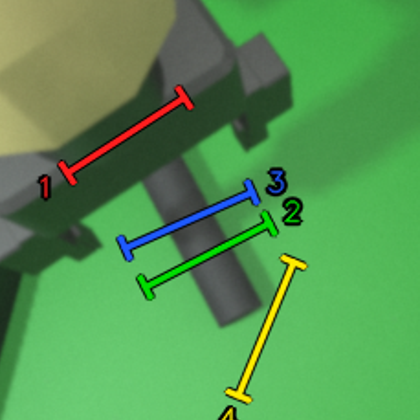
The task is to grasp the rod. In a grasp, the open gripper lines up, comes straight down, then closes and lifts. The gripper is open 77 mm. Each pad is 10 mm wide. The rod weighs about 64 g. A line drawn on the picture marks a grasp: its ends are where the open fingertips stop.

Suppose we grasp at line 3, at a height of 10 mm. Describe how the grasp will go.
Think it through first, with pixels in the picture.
Open fingertips: (125, 248) and (252, 192)
Way in: clear.
The fingers overlap it by 17 mm from their tips.
Width at the pads: 27 mm
Once gripped, the pads press on it about 5° from head-on.
Weight: about 64 g
Center of mass: (188, 218), 1 mm horizontally from the middle of where it's gripped
The pads can hold that.
Answer: It's held firmly, and lifts cleanly.
